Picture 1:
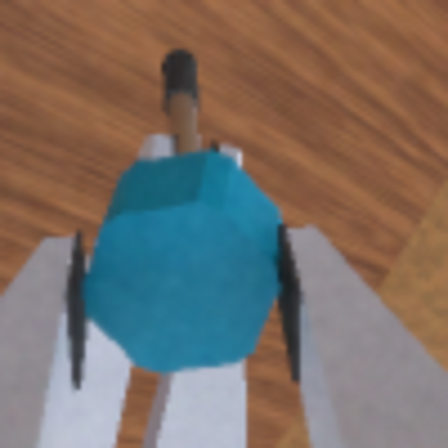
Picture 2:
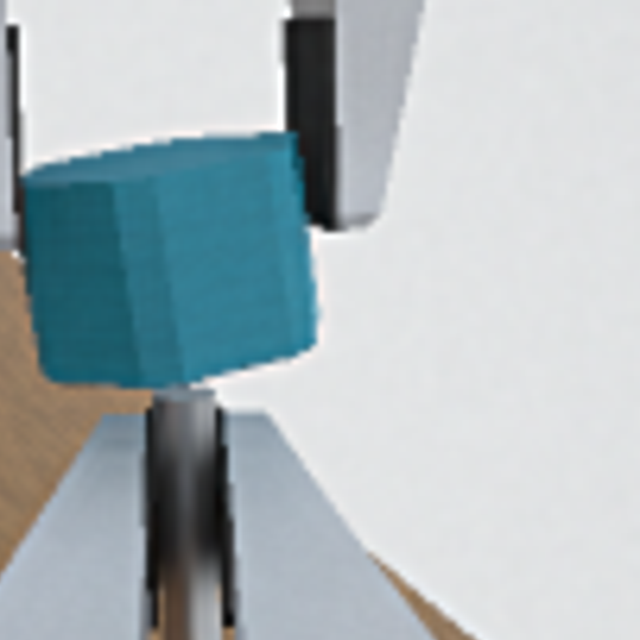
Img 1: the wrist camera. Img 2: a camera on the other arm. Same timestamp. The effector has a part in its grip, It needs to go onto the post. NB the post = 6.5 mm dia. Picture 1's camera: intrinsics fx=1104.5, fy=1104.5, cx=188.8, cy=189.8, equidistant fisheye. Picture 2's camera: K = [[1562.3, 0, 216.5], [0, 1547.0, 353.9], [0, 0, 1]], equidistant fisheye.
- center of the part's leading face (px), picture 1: [191, 231]
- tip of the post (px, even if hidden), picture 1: [187, 232]
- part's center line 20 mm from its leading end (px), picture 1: [179, 289]
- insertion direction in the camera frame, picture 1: [-0.02, -0.42, 0.91]
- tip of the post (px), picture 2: [183, 392]
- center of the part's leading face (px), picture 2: [183, 348]
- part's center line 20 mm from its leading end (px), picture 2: [156, 164]
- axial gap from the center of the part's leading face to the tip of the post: 4.3 mm
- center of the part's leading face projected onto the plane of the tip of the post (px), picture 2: [185, 386]
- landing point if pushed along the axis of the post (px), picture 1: [190, 220]
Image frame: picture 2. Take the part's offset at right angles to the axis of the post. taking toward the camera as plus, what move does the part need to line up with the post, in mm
+2.5 mm
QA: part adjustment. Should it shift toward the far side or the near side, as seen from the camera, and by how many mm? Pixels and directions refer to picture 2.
Near side, 2.5 mm
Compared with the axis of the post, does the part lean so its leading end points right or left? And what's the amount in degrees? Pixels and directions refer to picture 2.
right, 6.6°
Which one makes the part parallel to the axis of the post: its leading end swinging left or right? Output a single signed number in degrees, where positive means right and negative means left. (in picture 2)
-6.6
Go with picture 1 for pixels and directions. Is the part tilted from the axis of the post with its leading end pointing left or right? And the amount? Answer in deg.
right, 6.7°
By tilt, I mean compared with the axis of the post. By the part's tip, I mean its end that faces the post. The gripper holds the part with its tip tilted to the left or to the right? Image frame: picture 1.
The tip is tilted to the right.
